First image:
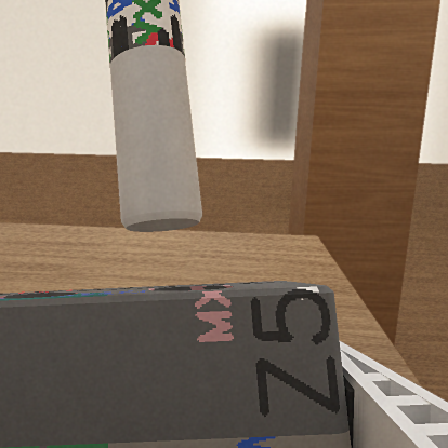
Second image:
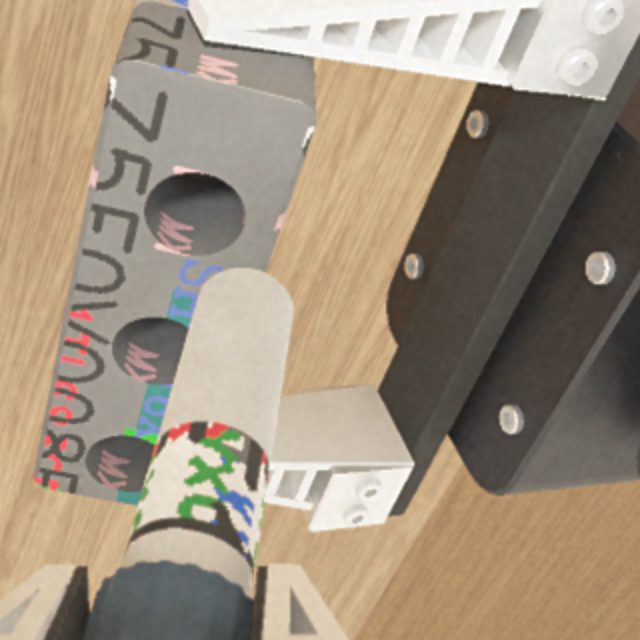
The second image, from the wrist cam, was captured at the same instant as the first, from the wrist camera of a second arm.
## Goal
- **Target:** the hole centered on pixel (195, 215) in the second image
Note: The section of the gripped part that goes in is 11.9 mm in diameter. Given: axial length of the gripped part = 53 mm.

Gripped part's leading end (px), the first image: (162, 225)
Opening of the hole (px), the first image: (191, 288)
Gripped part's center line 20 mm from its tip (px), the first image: (150, 99)
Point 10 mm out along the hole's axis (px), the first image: (187, 225)
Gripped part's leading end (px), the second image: (246, 301)
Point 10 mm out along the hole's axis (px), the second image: (188, 261)
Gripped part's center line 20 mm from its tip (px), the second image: (220, 419)
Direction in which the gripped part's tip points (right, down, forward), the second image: [0.11, -0.57, 0.82]
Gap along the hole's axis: 9.5 mm
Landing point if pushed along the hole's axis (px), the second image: (249, 256)
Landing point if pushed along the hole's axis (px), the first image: (166, 292)
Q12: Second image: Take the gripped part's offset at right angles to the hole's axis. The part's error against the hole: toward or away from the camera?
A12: Away
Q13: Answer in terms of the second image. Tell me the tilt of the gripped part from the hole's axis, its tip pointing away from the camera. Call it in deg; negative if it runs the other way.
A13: -1
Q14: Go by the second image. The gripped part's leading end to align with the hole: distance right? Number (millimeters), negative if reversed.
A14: -7.6
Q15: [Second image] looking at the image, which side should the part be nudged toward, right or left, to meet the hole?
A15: left
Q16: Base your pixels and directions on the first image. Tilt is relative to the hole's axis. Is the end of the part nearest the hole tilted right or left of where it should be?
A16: right
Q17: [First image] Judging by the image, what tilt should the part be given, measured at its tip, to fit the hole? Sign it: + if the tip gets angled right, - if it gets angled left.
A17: -2°
